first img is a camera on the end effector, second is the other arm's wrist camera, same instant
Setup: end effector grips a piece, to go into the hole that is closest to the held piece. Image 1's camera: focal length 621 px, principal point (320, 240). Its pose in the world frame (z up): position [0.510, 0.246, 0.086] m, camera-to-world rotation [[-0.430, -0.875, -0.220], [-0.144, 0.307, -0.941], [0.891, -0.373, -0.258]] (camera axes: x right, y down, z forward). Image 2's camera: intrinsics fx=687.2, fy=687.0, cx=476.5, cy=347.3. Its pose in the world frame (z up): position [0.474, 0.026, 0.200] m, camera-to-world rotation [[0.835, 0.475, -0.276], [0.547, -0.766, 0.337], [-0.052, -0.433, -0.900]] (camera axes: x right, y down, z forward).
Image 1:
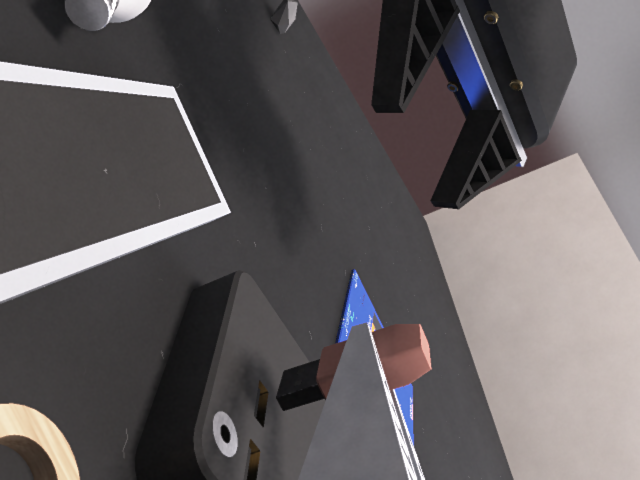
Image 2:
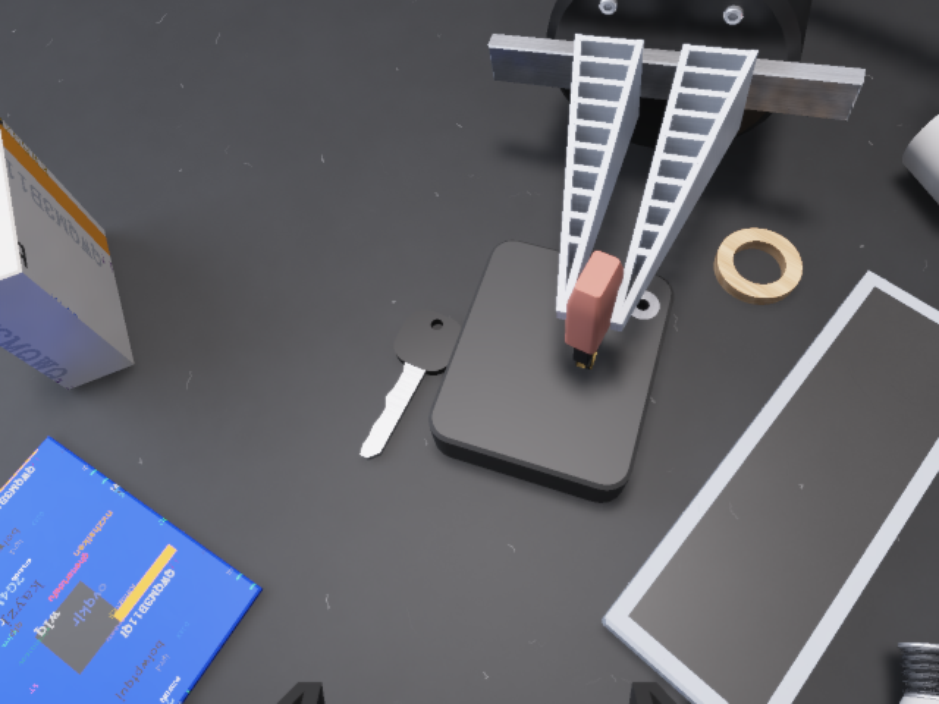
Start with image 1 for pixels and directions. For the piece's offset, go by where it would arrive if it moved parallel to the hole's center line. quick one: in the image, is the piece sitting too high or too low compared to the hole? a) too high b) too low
a
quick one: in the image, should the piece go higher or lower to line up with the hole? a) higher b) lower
b
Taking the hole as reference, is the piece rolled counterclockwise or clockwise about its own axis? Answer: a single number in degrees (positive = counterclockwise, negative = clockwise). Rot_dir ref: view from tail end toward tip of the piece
-11
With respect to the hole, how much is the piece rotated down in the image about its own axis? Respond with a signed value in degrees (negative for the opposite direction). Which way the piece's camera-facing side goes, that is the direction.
-11
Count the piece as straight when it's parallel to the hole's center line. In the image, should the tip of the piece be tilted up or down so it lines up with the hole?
down
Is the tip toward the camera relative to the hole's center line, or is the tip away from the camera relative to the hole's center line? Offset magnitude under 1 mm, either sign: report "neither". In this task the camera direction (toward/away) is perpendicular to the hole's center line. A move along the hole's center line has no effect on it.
Away
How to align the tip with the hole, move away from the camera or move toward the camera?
Toward
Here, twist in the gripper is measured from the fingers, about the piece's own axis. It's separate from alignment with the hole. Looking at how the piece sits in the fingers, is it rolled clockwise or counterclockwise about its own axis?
Clockwise
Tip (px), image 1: (282, 390)
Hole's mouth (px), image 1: (261, 403)
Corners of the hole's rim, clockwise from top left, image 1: (259, 379), (268, 391), (263, 428), (253, 415)
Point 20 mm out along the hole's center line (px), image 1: (331, 378)
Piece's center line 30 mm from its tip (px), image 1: (393, 356)
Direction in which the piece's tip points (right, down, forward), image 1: [-0.91, 0.34, 0.24]
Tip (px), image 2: (588, 346)
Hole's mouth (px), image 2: (588, 349)
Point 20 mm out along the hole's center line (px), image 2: (595, 317)
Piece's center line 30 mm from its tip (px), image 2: (595, 291)
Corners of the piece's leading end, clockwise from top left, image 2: (590, 326), (604, 332), (586, 366), (572, 359)
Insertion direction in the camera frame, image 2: [0.05, 0.43, 0.90]
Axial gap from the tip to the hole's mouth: 6.1 mm
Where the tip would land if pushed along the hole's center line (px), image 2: (586, 355)
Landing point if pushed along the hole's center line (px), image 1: (262, 397)
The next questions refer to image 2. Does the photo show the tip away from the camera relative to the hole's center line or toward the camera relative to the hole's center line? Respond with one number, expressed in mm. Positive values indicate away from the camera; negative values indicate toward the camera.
-1.9
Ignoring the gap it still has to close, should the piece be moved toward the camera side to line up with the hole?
No
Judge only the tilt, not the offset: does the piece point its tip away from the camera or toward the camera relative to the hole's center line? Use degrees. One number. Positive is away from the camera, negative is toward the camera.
0
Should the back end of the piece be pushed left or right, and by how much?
Right, 2°
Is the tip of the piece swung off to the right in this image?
Yes.
